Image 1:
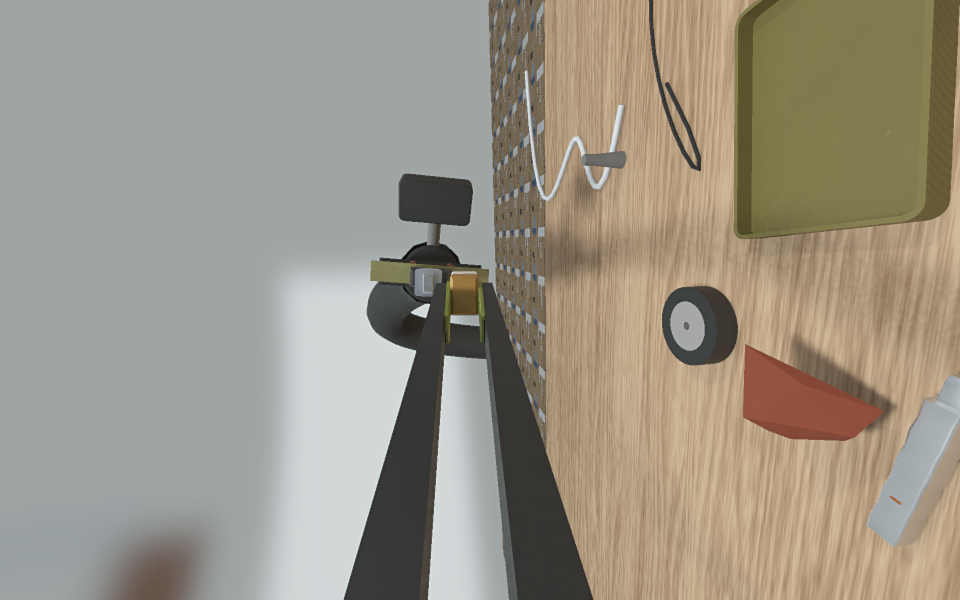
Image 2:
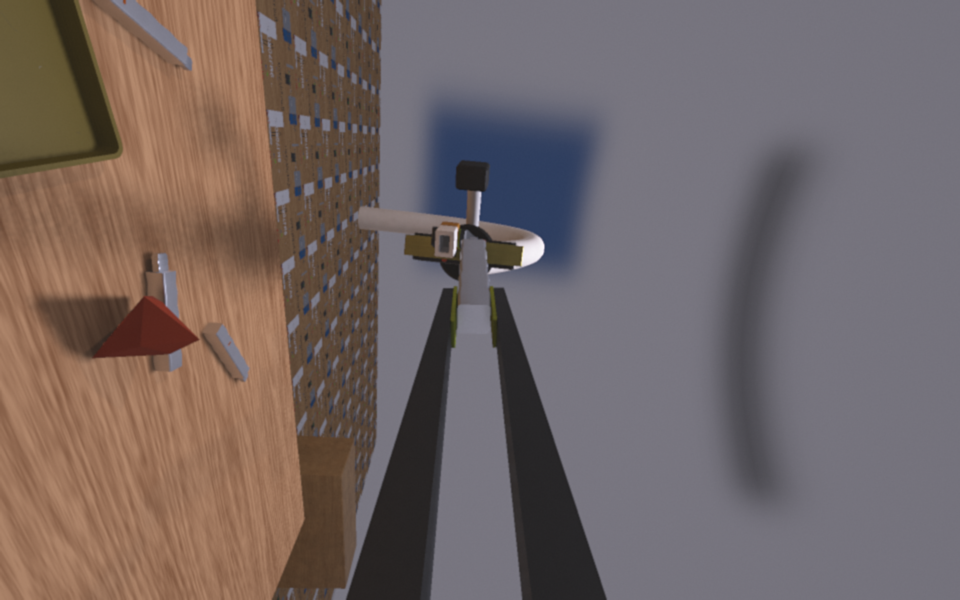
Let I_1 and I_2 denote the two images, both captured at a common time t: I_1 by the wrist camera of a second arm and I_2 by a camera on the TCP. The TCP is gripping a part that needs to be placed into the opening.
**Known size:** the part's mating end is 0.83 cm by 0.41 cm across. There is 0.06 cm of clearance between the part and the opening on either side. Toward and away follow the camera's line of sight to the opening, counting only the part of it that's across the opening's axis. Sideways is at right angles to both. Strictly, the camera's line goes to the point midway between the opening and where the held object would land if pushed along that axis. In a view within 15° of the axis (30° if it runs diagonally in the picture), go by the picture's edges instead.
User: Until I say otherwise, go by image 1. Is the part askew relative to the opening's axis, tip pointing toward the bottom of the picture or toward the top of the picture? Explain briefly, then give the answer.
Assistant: Tip at [427, 283]
50 mm back along its center line: [429, 279]
If it were straight, that would be at [436, 274]
The difference has a component of 5.2 px toward the bottom of the picture
At about 1.82 px/mm, that's 5.2 / 1.82 = 2.9 mm
Its rear end leans asin(2.9 / 50) = 3° that way, so its tip points toward the top of the picture
Final answer: Up
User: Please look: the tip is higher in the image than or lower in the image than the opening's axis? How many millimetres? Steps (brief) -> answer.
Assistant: Tip at [427, 283], opening at [464, 288]
Gap along the axis ≈ 0.4 mm
Pushed straight in, it lands at [427, 284]
Its miss has a component of 4.6 px toward the top of the picture
Scale that way ≈ 2.39 px/mm
Offset = 4.6 / 2.39 = 1.9 mm
Final answer: Higher, 1.9 mm
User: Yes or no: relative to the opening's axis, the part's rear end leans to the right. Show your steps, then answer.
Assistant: Tip at [427, 283]
50 mm back along its center line: [429, 279]
If it were straight, that would be at [436, 274]
The difference has a component of 7.5 px to the left
At about 1.83 px/mm, that's 7.5 / 1.83 = 4.1 mm
Its rear end leans asin(4.1 / 50) = 5° that way, so its tip points to the right
Final answer: No
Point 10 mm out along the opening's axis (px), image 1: [464, 285]
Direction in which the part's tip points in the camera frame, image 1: [0.13, 0.09, -0.99]
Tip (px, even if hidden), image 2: [473, 243]
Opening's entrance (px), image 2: [444, 244]
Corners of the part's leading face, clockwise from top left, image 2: [470, 237], [476, 237], [475, 249], [469, 249]
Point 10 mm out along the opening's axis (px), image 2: [441, 249]
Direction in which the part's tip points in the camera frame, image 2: [-0.02, -0.46, 0.89]
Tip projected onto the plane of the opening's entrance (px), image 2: [473, 243]
